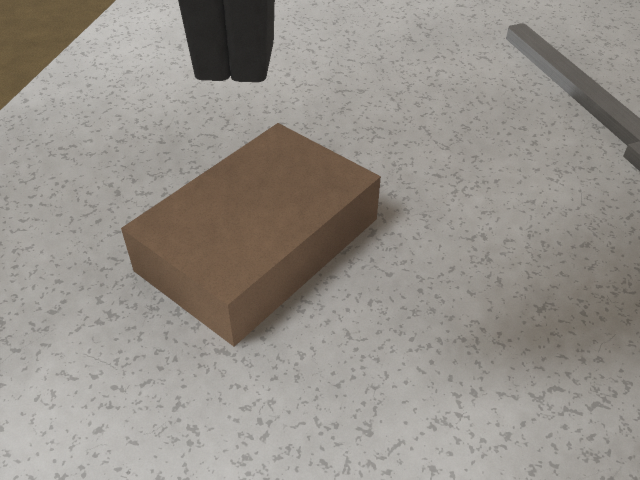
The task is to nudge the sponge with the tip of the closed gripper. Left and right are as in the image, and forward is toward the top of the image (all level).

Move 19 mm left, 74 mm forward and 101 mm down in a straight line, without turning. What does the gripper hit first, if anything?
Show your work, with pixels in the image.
Path of the gripper's tip: [235, 58] to [226, 178]
Height above the table: 163 mm to 61 mm
Nothing is in the way.
Answer: Nothing
